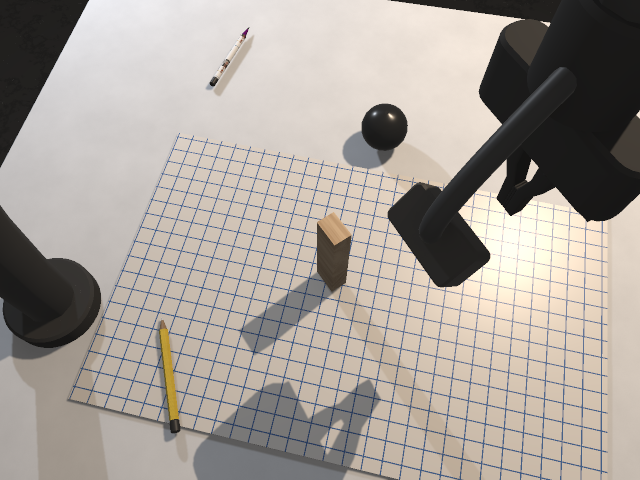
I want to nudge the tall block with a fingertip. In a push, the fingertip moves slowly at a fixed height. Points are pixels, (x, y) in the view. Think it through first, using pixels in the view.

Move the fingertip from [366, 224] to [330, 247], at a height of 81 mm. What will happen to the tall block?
Center of mass: [332, 255]
The push is 81 mm up, and the edge of the base is 9 mm past the center of mass.
Tipping takes table friction over about 0.1, and most tables have more.
Answer: It starts to tip over.
